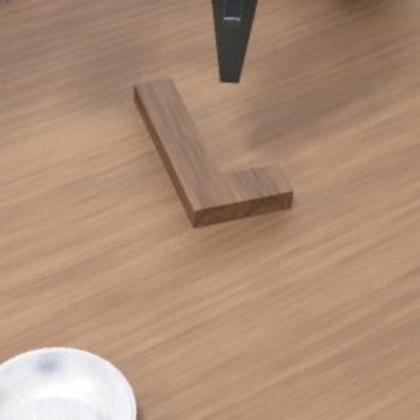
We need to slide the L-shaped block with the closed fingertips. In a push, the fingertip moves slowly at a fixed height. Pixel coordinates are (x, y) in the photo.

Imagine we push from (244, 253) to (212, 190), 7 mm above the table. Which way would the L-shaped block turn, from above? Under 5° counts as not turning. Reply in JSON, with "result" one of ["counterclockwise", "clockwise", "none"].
{"result": "none"}
